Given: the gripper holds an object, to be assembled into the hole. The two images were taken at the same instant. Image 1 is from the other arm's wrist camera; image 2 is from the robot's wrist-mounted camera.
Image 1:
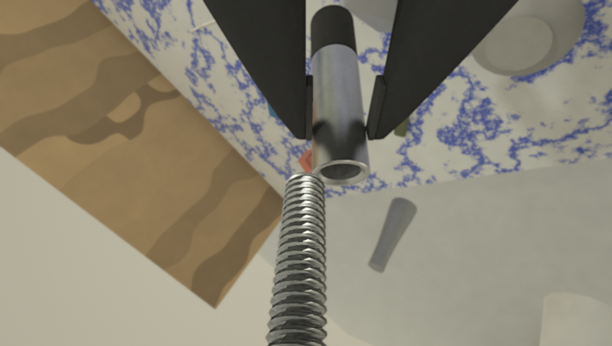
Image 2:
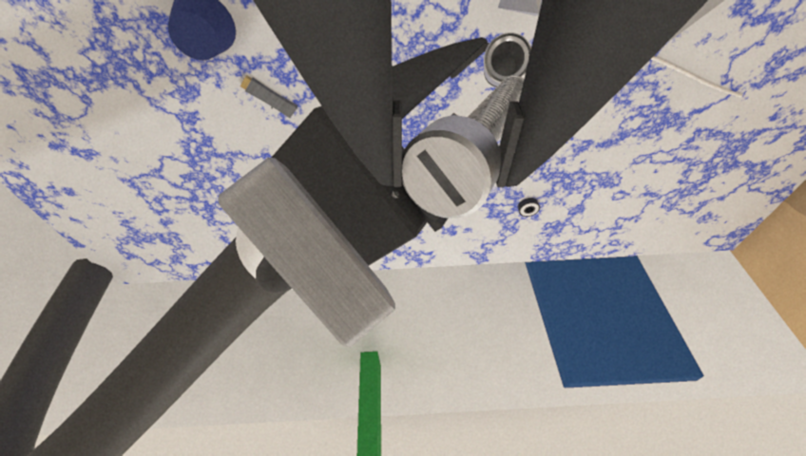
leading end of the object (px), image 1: [305, 185]
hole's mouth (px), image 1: [340, 175]
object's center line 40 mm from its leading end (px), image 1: [296, 332]
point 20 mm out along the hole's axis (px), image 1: [344, 236]
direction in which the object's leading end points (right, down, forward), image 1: [0.04, -0.68, 0.73]
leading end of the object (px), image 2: [514, 90]
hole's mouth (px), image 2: [507, 58]
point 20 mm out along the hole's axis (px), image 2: [511, 53]
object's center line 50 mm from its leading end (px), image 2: [478, 134]
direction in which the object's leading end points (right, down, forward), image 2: [0.43, -0.52, 0.74]
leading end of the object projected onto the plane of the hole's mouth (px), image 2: [512, 91]
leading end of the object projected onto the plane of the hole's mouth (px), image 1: [305, 167]

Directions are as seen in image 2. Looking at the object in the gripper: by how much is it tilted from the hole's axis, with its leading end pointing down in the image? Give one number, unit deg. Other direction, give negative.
-14.6

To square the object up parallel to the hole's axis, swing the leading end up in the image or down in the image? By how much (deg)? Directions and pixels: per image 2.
down, 14.6 deg

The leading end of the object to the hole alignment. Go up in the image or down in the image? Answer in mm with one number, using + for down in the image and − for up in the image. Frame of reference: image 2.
-12.3

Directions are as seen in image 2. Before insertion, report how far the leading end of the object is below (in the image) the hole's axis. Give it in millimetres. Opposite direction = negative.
12.3
